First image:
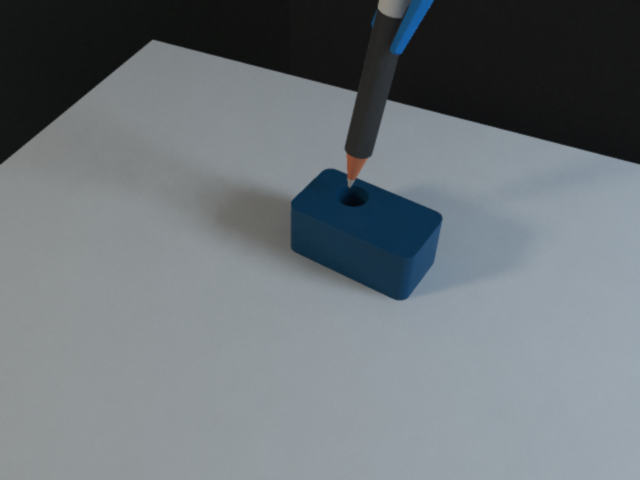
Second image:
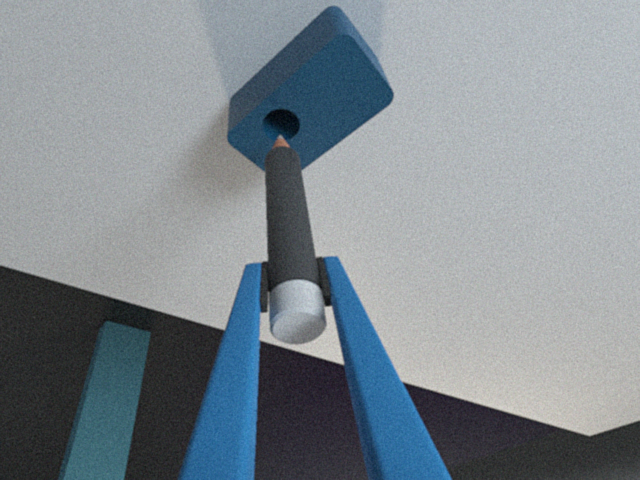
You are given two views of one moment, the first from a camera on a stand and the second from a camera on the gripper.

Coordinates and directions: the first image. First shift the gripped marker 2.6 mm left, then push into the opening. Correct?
No. That move goes the wrong way. Swing the gripped marker's tail end 8° left and 3° toward the camera, pivoting on its leading end. Shift the gripped marker 2.6 mm right. Then slide it straight in.
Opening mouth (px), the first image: (352, 196)
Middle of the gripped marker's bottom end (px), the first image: (349, 186)
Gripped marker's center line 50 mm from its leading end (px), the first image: (365, 121)
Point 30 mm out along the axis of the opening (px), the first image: (355, 159)
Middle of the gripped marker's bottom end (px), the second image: (279, 136)
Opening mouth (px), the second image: (281, 125)
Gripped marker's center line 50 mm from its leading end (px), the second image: (284, 184)
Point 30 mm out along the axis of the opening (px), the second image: (284, 157)
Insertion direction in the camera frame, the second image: [-0.11, -0.74, 0.66]
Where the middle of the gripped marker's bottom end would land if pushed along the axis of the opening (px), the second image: (279, 129)
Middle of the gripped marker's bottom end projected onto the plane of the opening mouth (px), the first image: (348, 195)
